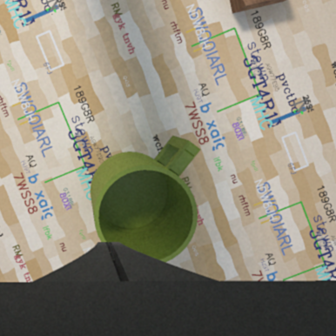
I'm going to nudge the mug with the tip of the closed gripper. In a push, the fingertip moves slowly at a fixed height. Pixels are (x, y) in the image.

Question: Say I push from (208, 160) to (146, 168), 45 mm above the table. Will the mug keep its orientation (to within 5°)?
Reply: No
